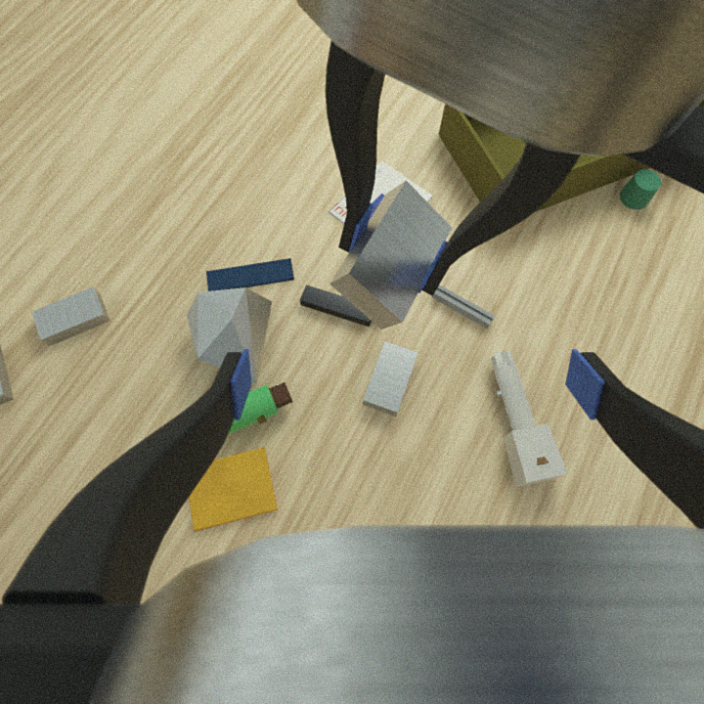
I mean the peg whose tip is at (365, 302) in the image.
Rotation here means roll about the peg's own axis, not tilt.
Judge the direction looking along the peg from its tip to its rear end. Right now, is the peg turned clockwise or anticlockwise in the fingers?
Clockwise
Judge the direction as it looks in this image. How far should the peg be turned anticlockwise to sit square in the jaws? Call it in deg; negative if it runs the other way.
+26
